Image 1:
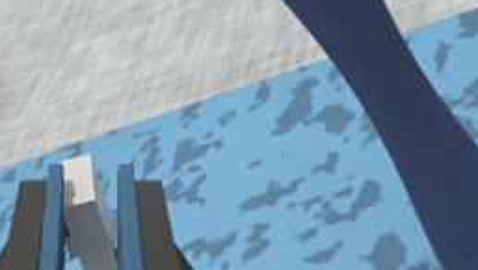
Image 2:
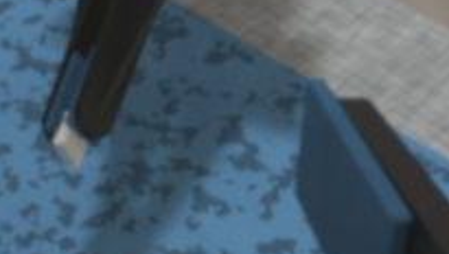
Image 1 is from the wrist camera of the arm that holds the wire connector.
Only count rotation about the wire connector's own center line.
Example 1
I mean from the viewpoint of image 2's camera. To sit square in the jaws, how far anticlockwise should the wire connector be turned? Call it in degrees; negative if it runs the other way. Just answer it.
15.9
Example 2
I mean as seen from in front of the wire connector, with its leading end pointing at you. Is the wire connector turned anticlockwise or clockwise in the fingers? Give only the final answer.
clockwise
